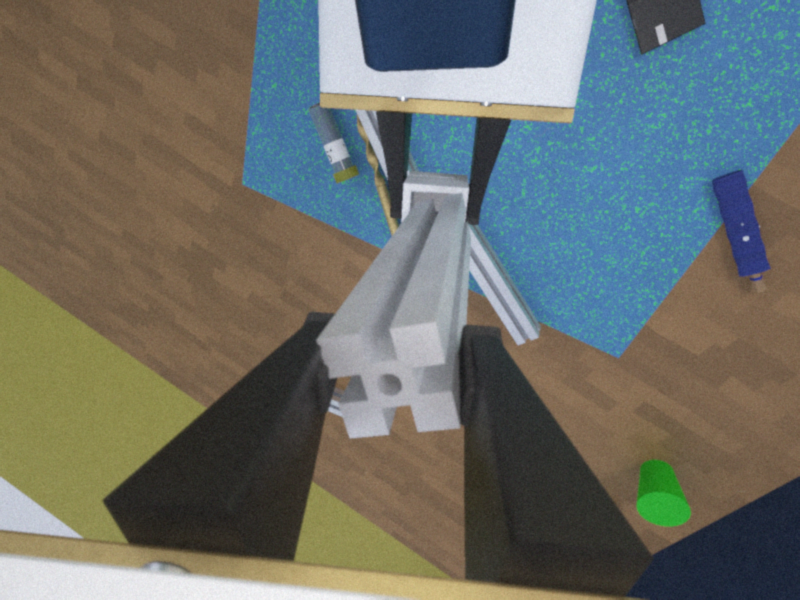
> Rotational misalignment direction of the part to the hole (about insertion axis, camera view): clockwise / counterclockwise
counterclockwise

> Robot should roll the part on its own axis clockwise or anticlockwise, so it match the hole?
clockwise

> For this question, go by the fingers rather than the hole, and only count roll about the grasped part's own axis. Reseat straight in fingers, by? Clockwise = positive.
+17°

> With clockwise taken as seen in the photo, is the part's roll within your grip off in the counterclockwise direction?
Yes

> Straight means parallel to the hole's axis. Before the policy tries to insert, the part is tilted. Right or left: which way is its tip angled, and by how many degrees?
Right, 3 degrees

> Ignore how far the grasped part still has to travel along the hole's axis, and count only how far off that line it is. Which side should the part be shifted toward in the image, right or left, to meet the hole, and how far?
Left, 4.7 mm

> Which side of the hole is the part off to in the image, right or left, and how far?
Right, 4.7 mm

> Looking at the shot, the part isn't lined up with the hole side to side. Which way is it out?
Right

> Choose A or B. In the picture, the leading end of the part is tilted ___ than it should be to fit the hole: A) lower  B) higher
A

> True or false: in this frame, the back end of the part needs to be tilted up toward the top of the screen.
False

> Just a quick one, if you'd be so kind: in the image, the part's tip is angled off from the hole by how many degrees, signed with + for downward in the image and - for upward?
+3°
